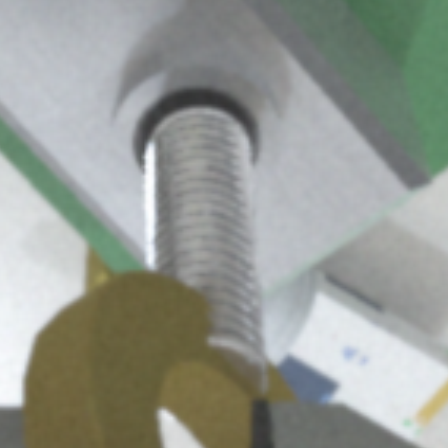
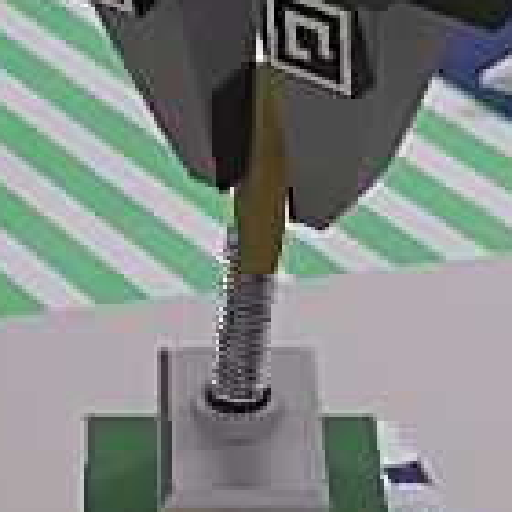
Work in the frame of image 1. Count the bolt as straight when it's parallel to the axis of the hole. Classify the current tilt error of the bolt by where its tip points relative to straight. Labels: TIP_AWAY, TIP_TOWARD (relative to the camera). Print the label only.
TIP_TOWARD
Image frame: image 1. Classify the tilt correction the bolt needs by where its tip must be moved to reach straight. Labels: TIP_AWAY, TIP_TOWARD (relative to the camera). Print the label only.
TIP_AWAY
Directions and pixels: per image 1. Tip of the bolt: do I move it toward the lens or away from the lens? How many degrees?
Away from the lens, 7°
